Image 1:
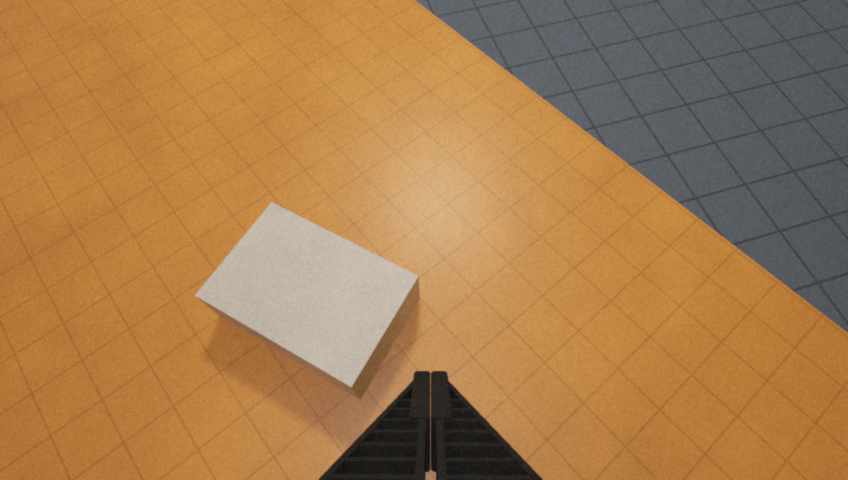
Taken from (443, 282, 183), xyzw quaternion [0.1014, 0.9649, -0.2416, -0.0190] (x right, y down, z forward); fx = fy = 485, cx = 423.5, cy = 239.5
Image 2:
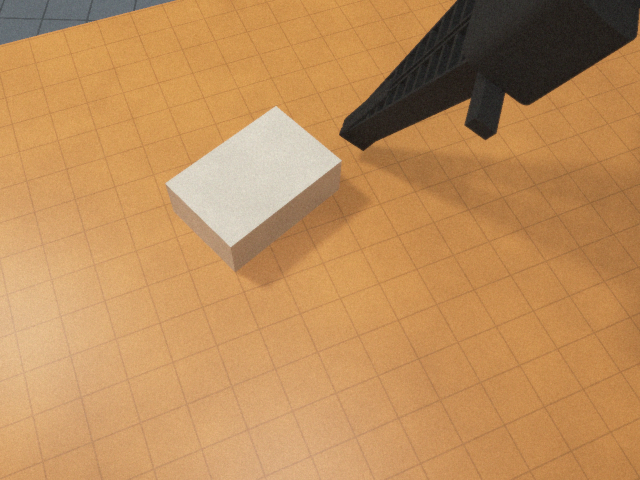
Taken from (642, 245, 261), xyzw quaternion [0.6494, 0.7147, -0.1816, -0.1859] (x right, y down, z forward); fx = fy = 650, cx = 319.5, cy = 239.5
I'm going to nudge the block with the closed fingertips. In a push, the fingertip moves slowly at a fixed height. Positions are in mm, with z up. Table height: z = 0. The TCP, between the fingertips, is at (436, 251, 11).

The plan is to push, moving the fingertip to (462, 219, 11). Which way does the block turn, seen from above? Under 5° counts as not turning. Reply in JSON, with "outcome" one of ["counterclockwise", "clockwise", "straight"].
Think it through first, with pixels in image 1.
The push goes from (430, 392) to (343, 322).
In image 1, it goes mostly left.
The center of mass is at (314, 297).
The push's line passes through the center of mass.
Pushing left, through the center of mass, slides it with almost no turn.
Answer: {"outcome": "straight"}
